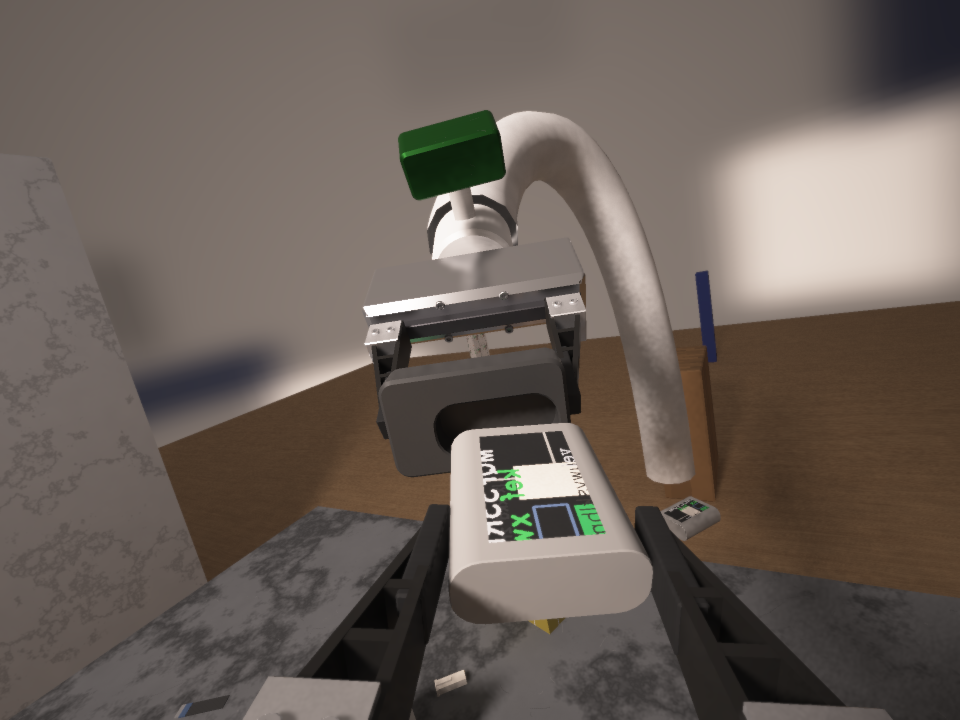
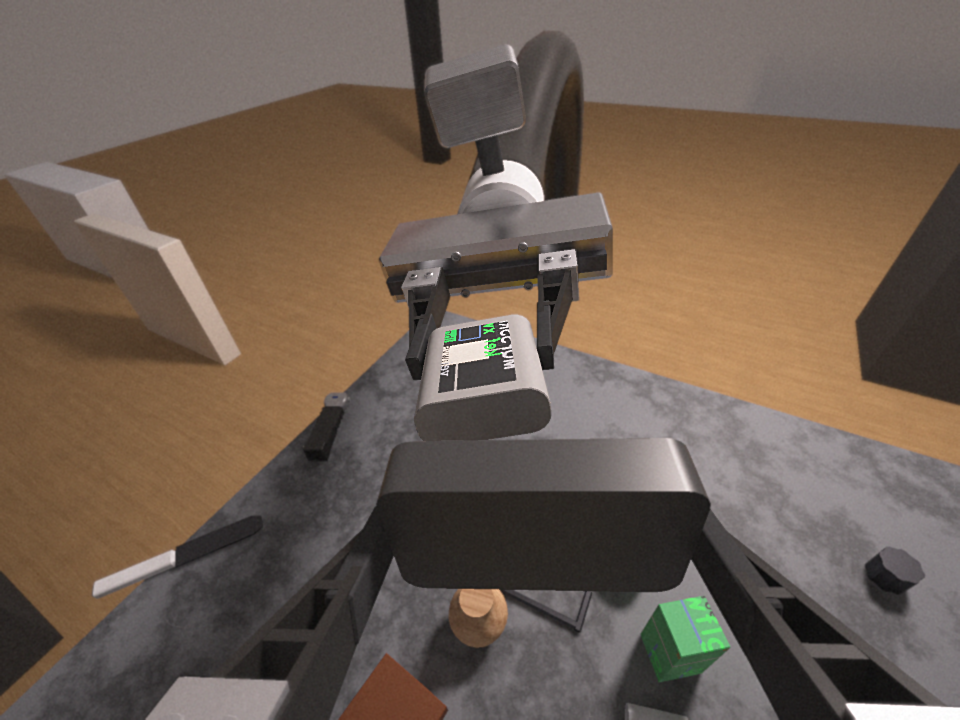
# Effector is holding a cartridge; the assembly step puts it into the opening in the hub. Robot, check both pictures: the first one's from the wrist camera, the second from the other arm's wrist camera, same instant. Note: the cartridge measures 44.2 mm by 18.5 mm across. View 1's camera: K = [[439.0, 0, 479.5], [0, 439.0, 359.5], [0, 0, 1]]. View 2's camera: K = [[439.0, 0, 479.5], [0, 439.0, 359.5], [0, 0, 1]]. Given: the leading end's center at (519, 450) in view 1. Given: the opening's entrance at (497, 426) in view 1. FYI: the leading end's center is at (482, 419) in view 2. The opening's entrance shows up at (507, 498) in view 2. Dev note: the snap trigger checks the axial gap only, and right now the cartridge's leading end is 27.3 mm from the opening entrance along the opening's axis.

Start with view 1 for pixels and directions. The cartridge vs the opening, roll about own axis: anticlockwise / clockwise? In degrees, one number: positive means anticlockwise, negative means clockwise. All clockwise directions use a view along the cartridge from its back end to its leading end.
-6.2

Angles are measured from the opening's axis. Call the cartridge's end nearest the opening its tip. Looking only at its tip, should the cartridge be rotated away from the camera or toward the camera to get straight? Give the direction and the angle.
Away from the camera, 4.9°

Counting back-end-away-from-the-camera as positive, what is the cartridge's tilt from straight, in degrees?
4.9 degrees

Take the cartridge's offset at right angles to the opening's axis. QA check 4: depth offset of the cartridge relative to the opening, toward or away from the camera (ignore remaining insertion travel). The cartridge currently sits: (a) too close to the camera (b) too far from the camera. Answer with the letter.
a

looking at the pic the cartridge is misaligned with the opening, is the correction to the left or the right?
to the left

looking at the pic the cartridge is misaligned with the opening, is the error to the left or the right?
to the right

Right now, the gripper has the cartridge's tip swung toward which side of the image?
Left

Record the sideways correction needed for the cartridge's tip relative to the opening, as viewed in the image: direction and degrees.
Right, 4.9°
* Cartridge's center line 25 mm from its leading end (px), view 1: (531, 501)
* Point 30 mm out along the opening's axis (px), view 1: (496, 467)
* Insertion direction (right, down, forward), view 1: [0.04, -0.29, 0.96]
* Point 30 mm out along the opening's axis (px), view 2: (507, 420)
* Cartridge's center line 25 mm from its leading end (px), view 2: (481, 376)
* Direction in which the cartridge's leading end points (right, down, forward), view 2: [0.01, 0.52, -0.86]
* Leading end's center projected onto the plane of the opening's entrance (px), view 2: (477, 490)
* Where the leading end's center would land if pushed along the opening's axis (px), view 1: (515, 415)

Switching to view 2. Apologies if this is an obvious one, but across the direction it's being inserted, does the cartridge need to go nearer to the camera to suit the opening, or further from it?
further
